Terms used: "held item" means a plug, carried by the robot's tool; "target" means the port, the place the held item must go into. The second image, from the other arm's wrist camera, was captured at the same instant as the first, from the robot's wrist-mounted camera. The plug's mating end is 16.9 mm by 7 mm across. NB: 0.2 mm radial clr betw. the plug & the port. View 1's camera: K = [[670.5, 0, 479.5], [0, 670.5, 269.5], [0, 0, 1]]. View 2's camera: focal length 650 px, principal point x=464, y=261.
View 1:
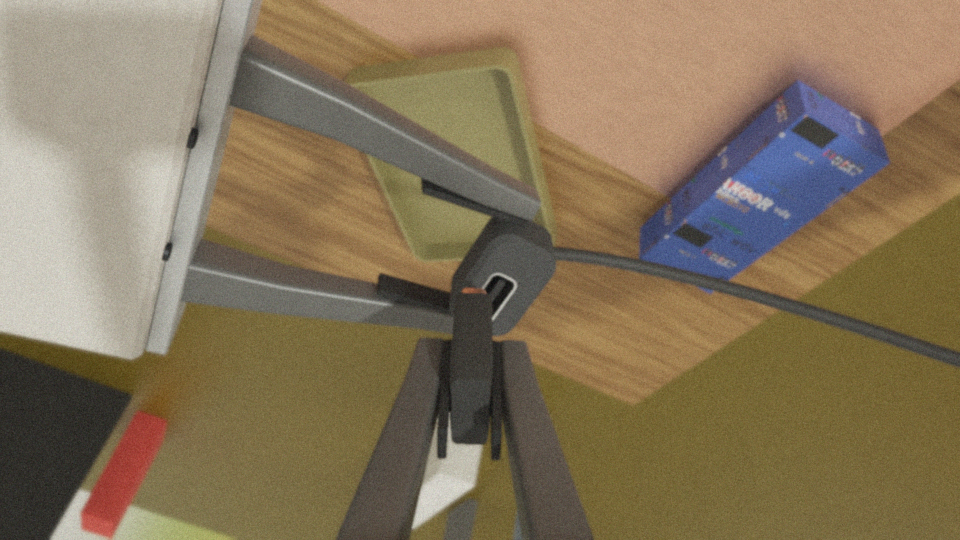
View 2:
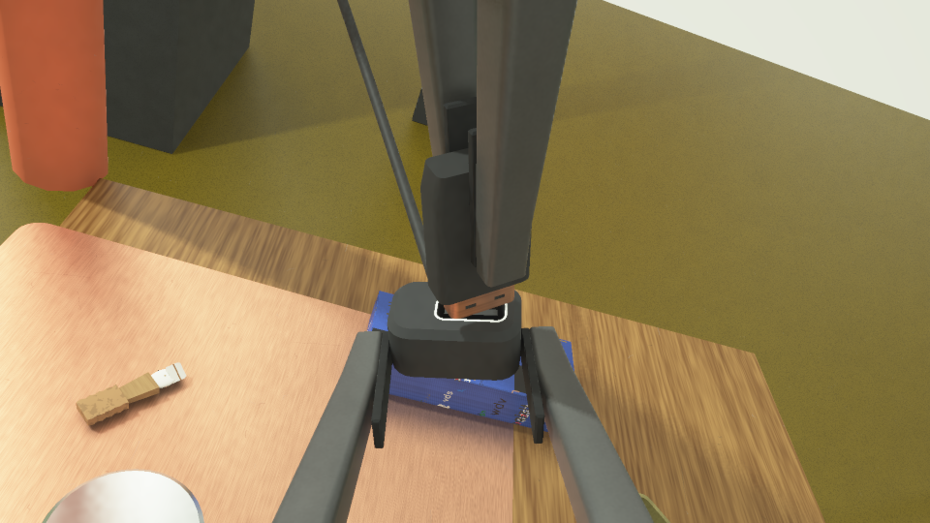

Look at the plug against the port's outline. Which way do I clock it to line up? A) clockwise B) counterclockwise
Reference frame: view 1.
A
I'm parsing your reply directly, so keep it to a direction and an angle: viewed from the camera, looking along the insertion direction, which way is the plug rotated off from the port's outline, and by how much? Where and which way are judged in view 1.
counterclockwise 28°
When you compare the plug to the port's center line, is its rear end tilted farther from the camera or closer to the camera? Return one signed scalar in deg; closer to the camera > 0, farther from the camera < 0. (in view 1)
0
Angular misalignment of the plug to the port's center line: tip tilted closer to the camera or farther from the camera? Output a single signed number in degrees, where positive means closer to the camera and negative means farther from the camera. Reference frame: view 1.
0
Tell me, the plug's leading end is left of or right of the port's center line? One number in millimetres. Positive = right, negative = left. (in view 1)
-5.1
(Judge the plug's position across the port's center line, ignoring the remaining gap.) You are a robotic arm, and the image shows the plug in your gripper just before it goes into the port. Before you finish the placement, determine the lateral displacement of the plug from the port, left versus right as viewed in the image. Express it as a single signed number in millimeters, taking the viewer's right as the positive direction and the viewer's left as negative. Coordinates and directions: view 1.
-5.1 mm
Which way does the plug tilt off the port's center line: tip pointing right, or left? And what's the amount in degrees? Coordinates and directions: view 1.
0°
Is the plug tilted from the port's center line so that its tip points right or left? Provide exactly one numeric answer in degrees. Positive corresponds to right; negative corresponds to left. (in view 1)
0
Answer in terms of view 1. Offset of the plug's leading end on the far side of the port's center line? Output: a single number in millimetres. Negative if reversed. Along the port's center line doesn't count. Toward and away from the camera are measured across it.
-0.1
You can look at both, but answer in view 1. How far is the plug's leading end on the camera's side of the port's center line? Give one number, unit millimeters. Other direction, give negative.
+0.1
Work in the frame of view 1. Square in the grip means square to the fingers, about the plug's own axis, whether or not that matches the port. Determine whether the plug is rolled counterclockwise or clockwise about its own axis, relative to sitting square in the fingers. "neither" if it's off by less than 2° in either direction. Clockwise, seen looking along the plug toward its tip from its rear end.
neither
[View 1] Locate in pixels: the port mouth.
x=490, y=299
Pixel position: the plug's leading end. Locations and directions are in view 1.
x=473, y=312
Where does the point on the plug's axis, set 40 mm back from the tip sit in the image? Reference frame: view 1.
x=470, y=413
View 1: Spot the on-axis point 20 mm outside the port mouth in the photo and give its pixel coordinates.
x=491, y=342
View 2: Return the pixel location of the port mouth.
x=470, y=309
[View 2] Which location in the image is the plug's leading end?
x=479, y=302
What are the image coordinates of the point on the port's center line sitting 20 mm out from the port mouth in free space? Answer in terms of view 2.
x=469, y=247
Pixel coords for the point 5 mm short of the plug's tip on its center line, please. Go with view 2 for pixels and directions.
x=478, y=286
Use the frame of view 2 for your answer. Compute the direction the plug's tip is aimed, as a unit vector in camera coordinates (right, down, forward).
[0.02, 0.77, 0.64]
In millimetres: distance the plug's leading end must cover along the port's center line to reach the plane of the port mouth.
6.8 mm
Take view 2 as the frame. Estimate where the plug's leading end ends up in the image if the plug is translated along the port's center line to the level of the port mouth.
x=479, y=322
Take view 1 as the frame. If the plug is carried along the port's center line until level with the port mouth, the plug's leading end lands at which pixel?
x=473, y=299
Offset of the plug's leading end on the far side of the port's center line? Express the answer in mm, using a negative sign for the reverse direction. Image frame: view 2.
-4.6
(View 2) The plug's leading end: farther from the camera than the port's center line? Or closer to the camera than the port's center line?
Closer
